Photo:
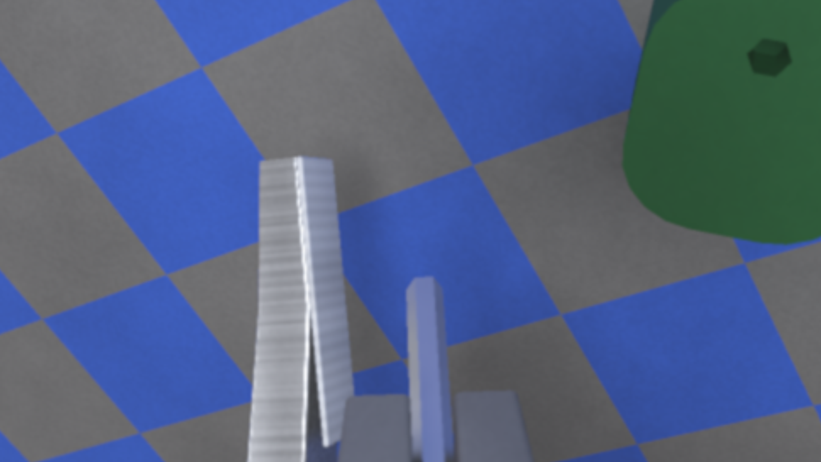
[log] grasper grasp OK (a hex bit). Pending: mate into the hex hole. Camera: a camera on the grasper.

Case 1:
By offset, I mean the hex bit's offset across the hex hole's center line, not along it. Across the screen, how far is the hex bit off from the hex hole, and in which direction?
32.5 mm to the left

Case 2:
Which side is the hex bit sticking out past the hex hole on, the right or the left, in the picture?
left

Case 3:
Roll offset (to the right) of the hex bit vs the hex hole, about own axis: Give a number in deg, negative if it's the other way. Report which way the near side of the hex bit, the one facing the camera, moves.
-6

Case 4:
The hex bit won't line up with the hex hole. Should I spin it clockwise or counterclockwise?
Spin it 6° clockwise.

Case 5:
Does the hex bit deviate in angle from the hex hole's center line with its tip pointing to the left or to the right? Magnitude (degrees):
15 degrees left

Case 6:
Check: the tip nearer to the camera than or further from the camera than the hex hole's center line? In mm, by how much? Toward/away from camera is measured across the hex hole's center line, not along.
25.7 mm further

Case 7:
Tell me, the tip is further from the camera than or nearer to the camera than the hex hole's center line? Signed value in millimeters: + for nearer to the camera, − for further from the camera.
-25.7
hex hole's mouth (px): (769, 57)
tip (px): (424, 287)
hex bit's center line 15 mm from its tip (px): (429, 377)
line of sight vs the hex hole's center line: 28 degrees
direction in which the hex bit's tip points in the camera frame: [-0.02, -0.65, 0.76]
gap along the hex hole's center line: 20.9 mm
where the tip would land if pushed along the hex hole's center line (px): (460, 187)
